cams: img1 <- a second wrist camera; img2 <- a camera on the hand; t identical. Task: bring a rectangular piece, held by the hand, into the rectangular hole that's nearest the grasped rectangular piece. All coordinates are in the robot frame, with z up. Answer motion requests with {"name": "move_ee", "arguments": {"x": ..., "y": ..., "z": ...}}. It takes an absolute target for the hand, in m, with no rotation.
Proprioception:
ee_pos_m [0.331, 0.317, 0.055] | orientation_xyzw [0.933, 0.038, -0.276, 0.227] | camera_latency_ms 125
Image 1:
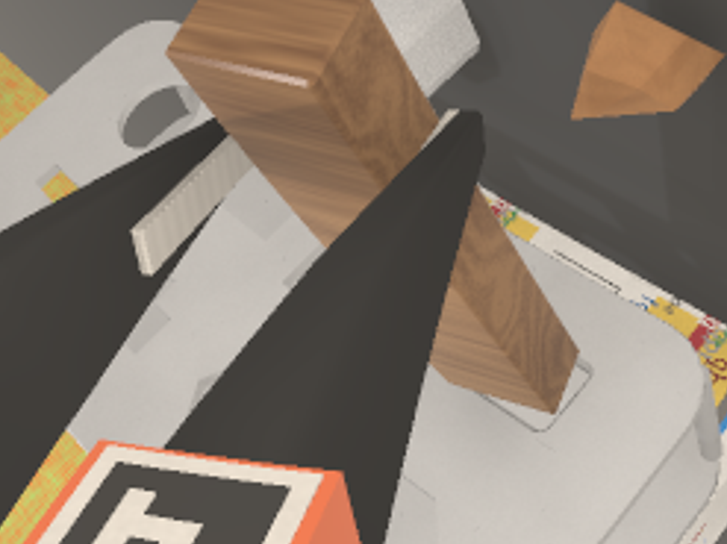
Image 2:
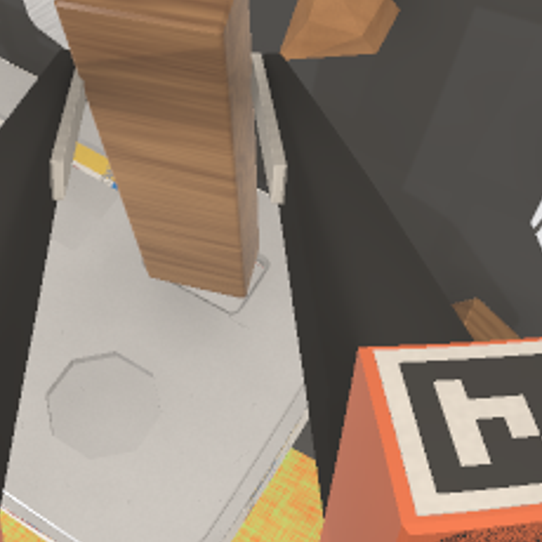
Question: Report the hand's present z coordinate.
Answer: 0.055 m
